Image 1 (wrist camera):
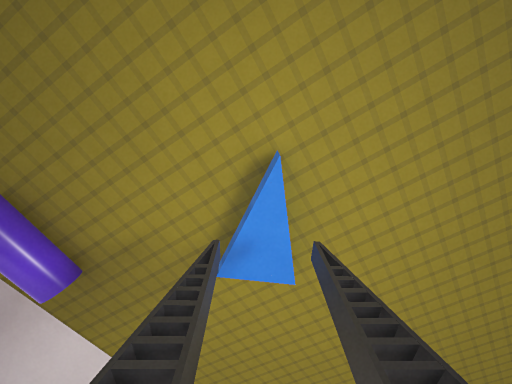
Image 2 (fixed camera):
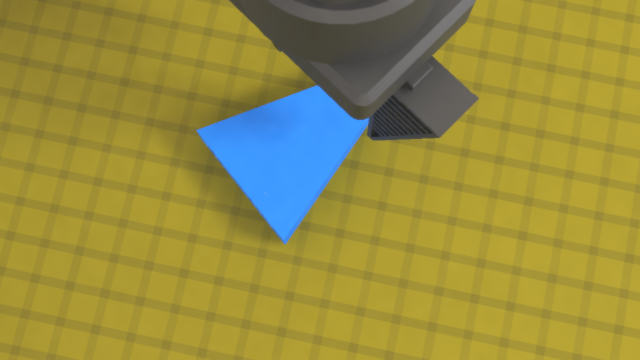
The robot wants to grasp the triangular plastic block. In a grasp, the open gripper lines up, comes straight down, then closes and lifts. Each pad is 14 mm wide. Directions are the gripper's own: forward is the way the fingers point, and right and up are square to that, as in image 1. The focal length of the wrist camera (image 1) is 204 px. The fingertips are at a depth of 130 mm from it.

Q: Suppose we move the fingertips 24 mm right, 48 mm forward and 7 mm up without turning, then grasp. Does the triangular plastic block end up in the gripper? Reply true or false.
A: false

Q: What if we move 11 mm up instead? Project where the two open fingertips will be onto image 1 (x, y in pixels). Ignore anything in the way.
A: [219, 233] and [314, 235]

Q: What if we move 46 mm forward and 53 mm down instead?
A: [229, 264] and [291, 265]

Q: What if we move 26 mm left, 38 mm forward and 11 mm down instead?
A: [196, 230] and [267, 231]

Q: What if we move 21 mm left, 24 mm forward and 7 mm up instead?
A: [195, 220] and [276, 222]

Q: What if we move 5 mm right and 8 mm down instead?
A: [228, 259] and [318, 261]
